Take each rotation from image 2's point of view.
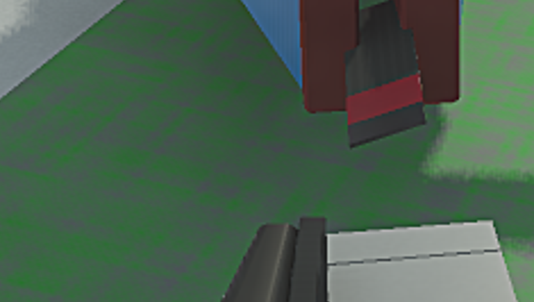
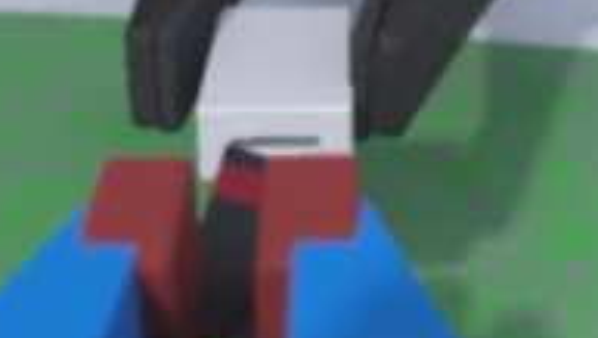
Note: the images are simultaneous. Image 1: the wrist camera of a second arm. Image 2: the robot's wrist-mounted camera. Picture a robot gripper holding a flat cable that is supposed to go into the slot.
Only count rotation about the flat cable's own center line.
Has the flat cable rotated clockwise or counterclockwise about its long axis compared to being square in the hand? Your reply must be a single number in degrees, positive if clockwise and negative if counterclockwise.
18
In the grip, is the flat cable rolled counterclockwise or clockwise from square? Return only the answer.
clockwise
